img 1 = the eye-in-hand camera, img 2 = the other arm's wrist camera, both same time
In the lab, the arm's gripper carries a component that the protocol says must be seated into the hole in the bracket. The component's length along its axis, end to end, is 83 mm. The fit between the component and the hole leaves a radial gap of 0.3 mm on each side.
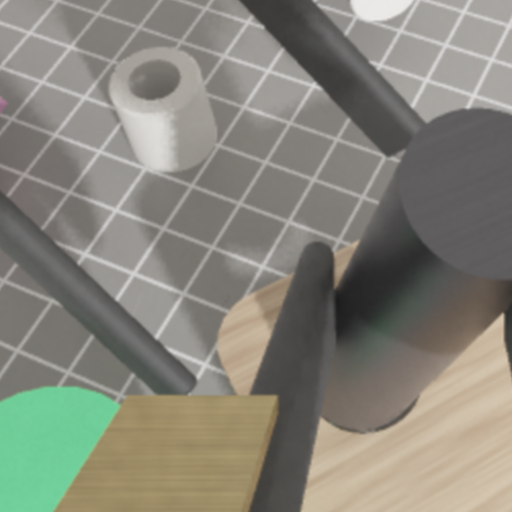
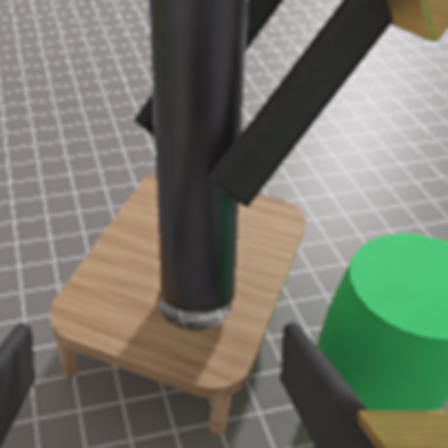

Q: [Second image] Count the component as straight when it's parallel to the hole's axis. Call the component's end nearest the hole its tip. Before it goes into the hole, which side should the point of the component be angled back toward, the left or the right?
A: It should be angled back toward the left.
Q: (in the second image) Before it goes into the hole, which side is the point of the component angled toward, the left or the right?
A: It's angled toward the right.
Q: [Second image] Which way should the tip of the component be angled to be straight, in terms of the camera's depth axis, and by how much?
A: Away from the camera, 16°
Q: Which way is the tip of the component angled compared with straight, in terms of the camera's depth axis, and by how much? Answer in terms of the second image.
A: Toward the camera, 16°
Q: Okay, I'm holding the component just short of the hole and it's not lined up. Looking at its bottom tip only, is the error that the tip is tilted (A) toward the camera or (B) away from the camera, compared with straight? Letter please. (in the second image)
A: A
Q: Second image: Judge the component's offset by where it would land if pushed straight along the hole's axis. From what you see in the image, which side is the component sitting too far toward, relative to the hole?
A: The right
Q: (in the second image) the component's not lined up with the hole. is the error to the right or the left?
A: to the right
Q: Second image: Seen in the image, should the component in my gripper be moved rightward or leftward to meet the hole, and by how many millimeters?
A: Leftward, 1 mm
